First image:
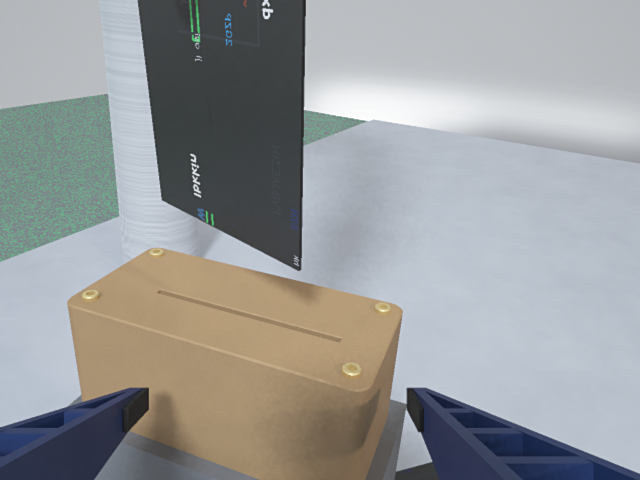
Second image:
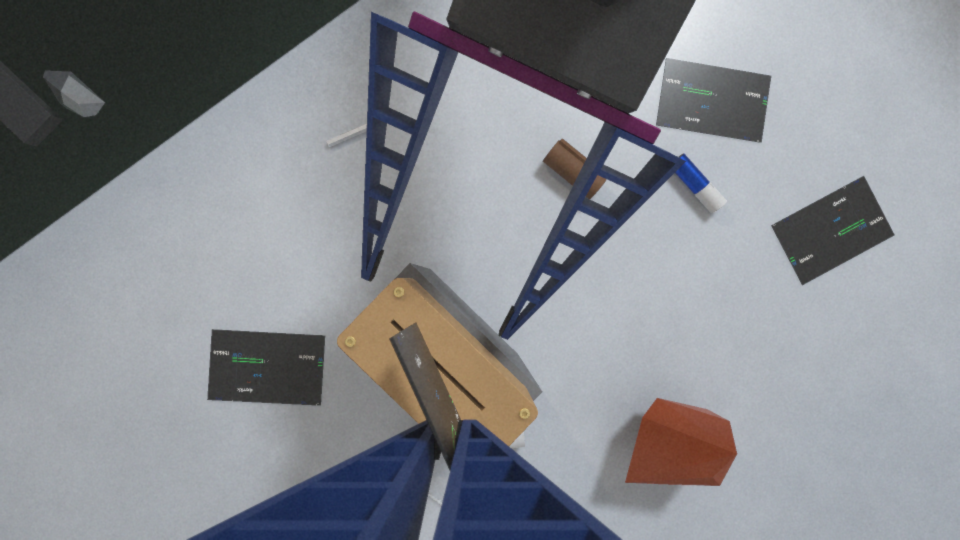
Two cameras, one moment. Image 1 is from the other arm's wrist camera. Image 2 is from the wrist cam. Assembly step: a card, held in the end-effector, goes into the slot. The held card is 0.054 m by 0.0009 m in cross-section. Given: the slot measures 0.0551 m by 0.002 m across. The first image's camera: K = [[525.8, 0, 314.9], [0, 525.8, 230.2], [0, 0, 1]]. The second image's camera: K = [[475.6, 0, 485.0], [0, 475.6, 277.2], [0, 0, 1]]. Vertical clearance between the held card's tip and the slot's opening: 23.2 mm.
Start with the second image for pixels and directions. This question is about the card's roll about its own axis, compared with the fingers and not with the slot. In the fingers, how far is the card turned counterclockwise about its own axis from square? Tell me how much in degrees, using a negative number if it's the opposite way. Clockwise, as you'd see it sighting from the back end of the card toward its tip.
25

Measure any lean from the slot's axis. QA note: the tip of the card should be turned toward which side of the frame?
Right

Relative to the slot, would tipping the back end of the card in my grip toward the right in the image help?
No

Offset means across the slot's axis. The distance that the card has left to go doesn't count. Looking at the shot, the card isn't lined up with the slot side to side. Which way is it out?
Right

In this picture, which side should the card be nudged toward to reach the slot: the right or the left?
It should be nudged toward the left.

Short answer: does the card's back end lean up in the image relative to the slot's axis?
Yes

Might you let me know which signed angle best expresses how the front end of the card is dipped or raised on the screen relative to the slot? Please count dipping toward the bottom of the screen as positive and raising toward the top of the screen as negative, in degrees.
+3°

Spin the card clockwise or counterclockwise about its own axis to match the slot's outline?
Counterclockwise

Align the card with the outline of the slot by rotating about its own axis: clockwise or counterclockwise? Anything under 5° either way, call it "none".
Counterclockwise

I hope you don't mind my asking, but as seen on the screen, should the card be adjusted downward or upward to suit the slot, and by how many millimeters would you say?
Upward, 4.0 mm

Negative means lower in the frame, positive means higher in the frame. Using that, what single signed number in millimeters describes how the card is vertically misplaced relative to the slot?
-4.0 mm
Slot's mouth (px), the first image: (243, 313)
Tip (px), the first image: (223, 231)
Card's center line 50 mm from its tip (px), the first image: (210, 23)
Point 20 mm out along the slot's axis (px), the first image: (244, 247)
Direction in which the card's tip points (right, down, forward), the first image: [-0.03, 0.88, 0.47]
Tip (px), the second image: (444, 386)
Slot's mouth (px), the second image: (437, 365)
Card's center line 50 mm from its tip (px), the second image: (445, 416)
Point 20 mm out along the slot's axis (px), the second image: (434, 374)
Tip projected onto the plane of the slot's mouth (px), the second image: (447, 374)
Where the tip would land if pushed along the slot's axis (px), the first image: (224, 308)
